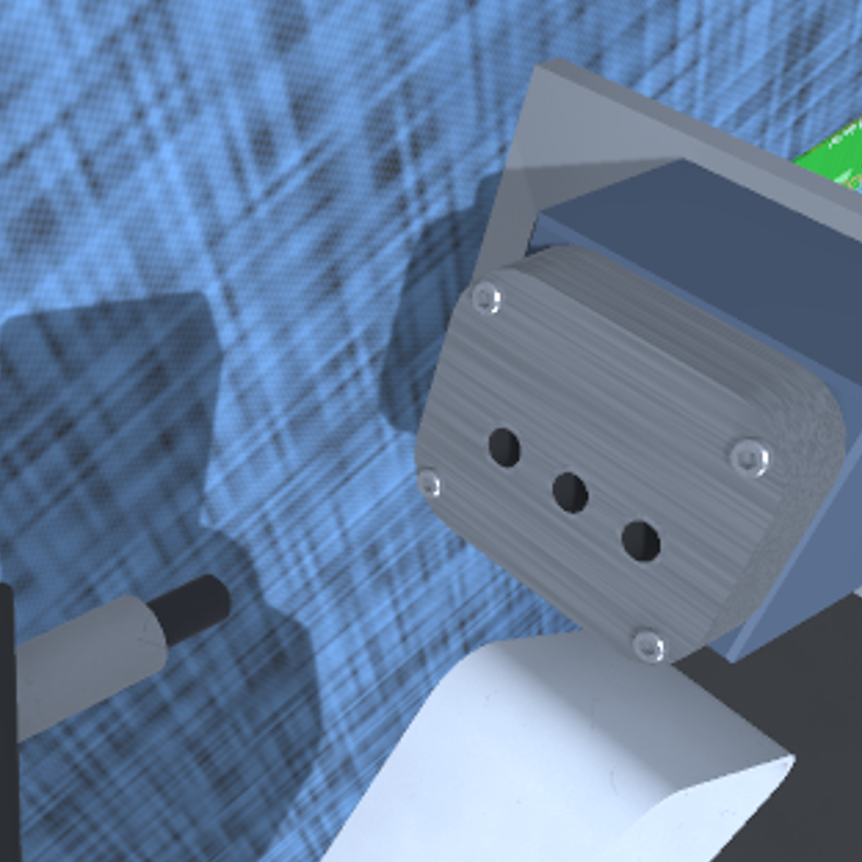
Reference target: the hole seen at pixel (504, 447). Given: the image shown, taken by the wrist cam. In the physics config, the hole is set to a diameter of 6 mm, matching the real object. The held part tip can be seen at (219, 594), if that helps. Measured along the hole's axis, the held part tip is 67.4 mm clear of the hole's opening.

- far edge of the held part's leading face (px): (211, 598)
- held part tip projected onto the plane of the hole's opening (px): (631, 403)
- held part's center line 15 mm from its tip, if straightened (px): (108, 646)
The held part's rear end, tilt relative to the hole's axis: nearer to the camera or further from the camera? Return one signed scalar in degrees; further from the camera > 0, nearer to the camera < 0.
-1.3
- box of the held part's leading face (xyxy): [208, 578, 231, 610]
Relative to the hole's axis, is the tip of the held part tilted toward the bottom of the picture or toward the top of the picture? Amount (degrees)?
up, 1.2 deg
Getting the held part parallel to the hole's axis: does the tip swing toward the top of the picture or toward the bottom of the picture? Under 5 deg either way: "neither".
neither
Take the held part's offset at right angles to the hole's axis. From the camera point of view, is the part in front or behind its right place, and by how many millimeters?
In front, 22.4 mm
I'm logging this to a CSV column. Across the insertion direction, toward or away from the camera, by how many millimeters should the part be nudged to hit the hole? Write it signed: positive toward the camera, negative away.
-22.4
